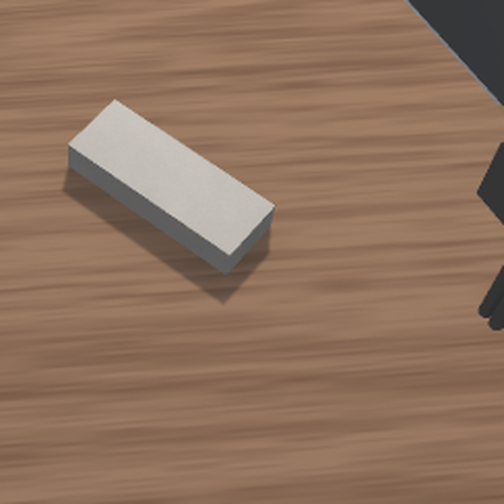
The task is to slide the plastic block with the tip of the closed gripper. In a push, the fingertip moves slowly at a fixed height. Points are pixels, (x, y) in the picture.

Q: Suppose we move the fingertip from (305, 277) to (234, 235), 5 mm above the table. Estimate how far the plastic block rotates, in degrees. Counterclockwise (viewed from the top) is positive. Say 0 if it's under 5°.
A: 0
